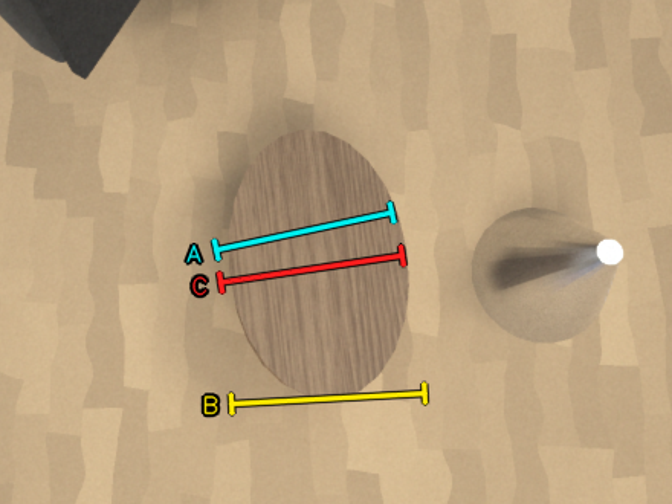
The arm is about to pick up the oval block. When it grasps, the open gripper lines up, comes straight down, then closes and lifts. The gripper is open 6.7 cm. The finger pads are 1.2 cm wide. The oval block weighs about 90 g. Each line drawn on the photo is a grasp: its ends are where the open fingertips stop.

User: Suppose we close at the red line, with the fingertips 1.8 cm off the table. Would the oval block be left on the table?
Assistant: No.
